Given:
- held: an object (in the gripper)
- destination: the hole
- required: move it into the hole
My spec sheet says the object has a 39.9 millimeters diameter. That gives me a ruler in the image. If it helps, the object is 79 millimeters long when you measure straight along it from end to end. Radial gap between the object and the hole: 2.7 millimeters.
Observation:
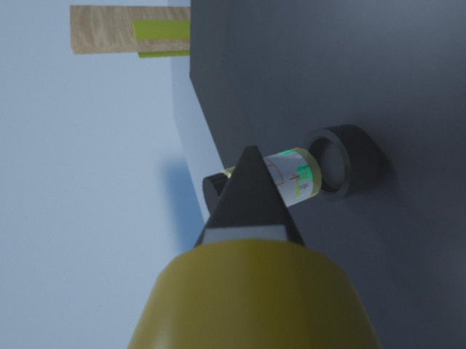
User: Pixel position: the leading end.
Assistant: (304, 171)
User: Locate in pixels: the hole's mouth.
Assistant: (322, 165)
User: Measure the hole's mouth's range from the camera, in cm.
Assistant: 21.6 cm
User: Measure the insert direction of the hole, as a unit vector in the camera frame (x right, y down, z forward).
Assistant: [0.93, -0.19, 0.30]
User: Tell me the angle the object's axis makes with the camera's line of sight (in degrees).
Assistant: 53
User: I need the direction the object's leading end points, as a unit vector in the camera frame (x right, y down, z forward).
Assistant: [0.89, -0.28, 0.37]
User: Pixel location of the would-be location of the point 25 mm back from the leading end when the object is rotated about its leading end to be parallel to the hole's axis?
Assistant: (276, 178)
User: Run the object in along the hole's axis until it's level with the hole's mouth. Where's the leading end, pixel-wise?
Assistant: (325, 167)
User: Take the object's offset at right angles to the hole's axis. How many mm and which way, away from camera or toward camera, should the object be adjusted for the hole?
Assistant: 3.6 mm away from the camera.
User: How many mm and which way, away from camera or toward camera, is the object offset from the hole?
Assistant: 3.6 mm toward the camera.
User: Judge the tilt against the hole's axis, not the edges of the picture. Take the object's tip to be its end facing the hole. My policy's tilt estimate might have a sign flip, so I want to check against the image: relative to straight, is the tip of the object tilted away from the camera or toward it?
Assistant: The tip is tilted away from the camera.
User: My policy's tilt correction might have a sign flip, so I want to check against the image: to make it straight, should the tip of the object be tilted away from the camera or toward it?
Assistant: The tip should be tilted toward the camera.
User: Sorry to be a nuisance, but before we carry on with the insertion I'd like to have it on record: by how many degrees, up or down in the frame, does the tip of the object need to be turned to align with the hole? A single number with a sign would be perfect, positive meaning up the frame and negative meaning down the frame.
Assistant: -6°
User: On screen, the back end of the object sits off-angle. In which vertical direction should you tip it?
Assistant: Up
